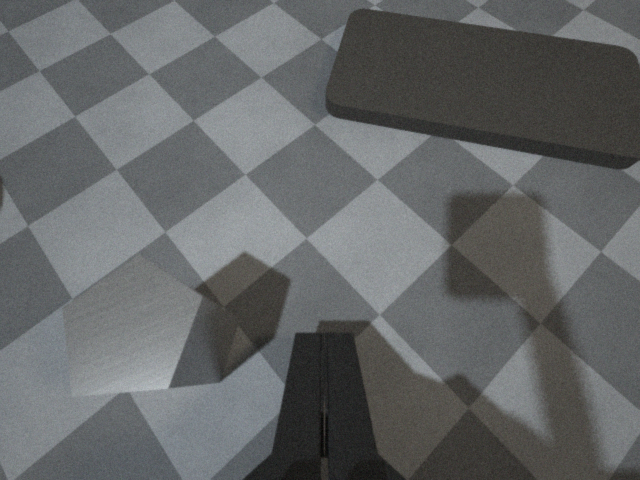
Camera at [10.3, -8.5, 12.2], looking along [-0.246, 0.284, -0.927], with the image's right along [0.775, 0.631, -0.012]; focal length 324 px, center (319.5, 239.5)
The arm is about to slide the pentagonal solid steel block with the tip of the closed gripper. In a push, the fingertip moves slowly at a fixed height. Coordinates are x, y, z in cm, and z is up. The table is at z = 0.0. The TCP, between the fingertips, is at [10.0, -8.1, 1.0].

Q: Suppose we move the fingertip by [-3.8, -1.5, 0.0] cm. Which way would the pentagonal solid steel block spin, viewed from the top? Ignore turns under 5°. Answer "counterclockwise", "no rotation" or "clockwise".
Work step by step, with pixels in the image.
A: The push goes from [324, 354] to [210, 316].
In the image, it goes mostly left.
The center of mass is at [165, 334]. Projected to the push's height, it's at [179, 337].
The push's line passes above the center of mass.
Pushing left, above the center of mass, turns it counterclockwise.
Answer: counterclockwise
